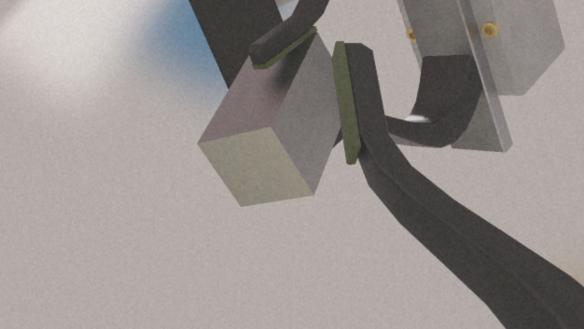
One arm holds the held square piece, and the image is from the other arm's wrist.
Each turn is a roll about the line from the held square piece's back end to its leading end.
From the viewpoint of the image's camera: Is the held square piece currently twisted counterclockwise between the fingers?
yes

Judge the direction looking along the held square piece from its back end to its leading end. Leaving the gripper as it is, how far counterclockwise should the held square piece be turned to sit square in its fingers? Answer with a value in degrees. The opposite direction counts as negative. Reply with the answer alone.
4.5
